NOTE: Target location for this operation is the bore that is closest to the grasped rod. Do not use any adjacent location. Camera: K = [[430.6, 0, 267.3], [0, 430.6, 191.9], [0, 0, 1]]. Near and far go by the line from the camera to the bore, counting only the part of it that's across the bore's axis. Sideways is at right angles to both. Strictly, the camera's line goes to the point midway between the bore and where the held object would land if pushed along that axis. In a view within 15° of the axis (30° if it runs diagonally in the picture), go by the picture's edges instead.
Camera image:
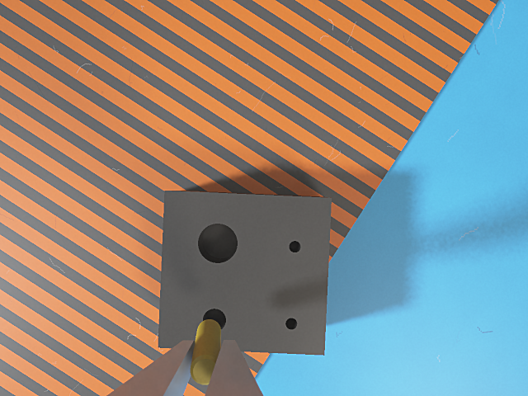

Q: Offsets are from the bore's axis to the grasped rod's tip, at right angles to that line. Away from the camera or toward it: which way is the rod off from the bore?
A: toward
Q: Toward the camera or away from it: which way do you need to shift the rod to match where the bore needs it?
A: Away
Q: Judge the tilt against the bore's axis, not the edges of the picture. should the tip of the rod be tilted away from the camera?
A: no
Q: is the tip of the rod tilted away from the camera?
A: yes
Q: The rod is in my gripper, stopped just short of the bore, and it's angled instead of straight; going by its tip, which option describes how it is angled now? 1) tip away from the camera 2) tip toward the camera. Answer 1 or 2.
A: 1
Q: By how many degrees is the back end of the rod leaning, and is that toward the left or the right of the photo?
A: 6°, toward the right.
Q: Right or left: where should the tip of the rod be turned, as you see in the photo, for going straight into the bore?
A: right
